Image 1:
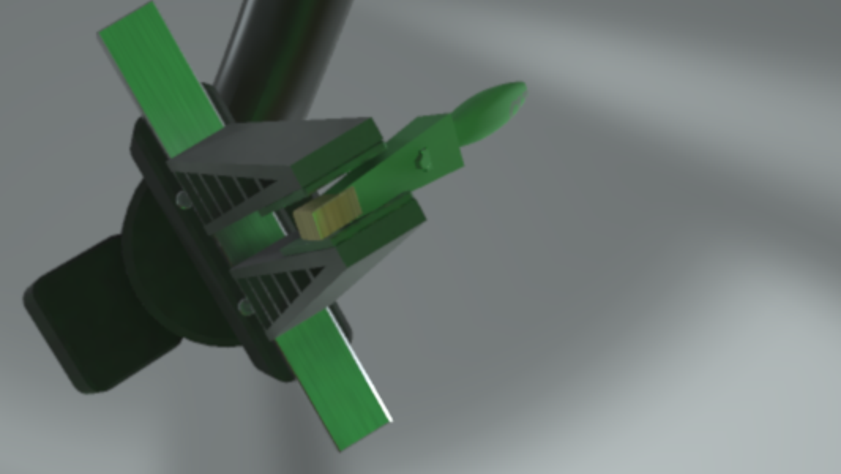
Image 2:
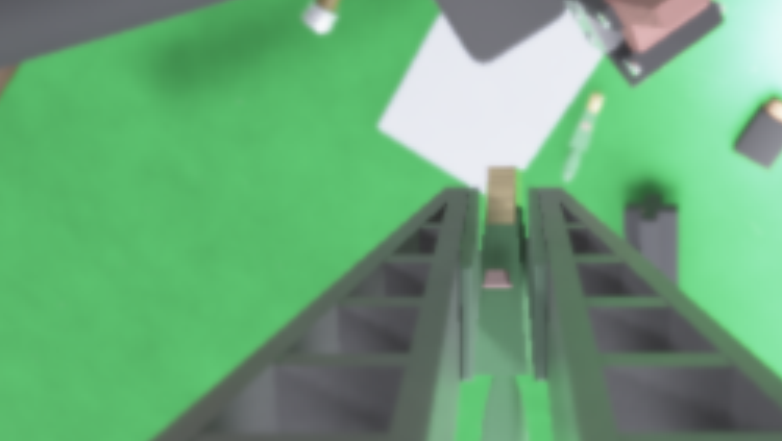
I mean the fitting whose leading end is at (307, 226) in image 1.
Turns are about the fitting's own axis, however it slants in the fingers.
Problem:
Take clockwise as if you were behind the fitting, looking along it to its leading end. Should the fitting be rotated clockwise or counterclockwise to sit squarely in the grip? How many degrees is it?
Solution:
clockwise, 17 degrees
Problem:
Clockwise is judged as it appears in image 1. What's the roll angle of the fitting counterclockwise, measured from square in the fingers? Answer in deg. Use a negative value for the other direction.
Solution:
-17
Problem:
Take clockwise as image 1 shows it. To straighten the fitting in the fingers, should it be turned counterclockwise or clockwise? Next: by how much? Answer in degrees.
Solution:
counterclockwise, 17 degrees
